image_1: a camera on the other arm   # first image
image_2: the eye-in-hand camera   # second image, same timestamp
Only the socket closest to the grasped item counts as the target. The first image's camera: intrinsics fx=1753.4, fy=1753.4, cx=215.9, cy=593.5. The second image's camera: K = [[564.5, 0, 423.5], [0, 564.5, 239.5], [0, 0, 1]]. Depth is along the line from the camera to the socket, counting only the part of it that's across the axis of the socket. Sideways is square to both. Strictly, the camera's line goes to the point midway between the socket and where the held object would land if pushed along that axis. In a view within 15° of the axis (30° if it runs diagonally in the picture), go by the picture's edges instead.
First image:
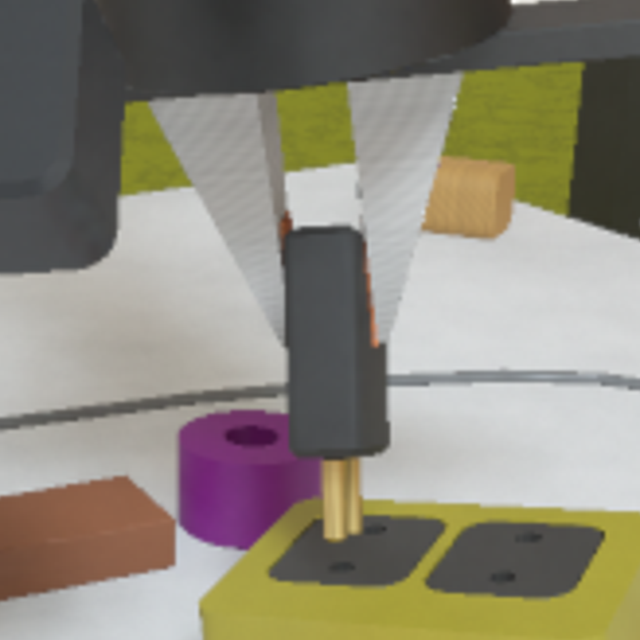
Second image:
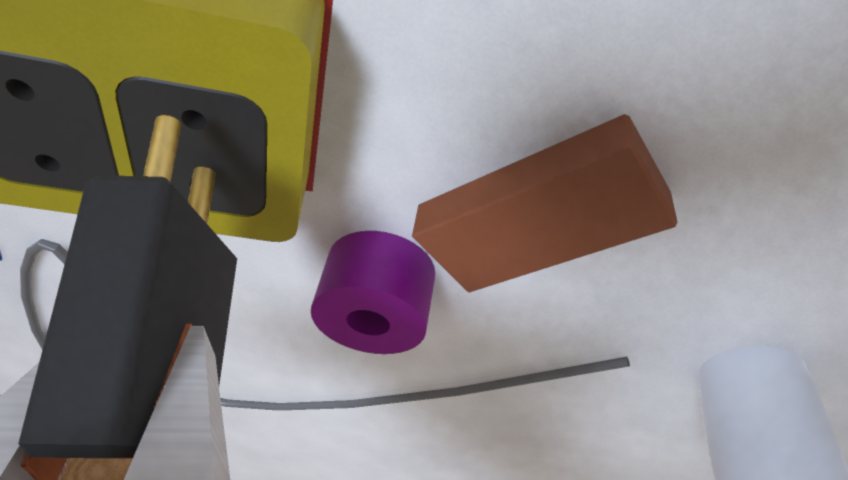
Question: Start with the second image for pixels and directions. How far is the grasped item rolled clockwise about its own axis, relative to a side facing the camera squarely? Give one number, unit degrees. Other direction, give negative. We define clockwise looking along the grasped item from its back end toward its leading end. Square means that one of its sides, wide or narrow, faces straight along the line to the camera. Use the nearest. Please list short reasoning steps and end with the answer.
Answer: Across its leading end, its midline runs from x=178, y=146 to x=199, y=147
Square to the camera, that would run from x=177, y=144 to x=199, y=149
So it's rolled about 25° counterclockwise
Answer: -25

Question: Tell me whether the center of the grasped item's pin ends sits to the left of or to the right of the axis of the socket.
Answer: left

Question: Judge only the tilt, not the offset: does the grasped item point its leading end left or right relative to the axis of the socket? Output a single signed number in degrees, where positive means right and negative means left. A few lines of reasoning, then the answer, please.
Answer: Leading end at x=188, y=146
50 mm back along its center line: x=138, y=410
If it were straight, that would be at x=91, y=381
The difference has a component of 57.3 px right
At about 7.15 px/mm, that's 57.3 / 7.15 = 8.0 mm
Its back end leans asin(8.0 / 50) = 9° that way, so its leading end points left
Answer: -9

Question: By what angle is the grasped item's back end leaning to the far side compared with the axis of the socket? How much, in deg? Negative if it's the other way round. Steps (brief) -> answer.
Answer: If it were straight, the grasped item would be seen about 45° from end-on
It's seen about 62° from end-on
Its back end leans 62 - 45 = 17° to the far side, so its leading end points to the near side
Answer: 17

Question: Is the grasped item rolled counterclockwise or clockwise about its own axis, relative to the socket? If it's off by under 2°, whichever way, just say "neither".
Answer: counterclockwise

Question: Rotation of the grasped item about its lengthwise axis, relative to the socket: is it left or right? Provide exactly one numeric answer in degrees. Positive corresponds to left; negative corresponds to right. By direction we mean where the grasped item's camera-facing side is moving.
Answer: 12

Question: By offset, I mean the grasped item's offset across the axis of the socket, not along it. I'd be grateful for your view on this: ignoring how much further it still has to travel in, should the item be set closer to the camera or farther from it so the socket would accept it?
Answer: farther

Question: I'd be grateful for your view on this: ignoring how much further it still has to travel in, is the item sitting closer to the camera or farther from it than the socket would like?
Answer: closer
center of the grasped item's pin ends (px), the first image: x=344, y=537
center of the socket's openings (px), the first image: x=358, y=548
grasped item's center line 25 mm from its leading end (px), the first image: x=340, y=407
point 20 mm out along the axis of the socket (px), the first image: x=349, y=452
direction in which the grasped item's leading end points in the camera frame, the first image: [0.03, 1.00, 0.09]
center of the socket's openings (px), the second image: x=197, y=155
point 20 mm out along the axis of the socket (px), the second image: x=170, y=225
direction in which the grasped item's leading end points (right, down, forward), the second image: [0.01, -0.93, 0.36]
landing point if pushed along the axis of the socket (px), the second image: x=195, y=130
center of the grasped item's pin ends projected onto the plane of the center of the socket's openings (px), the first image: x=346, y=561
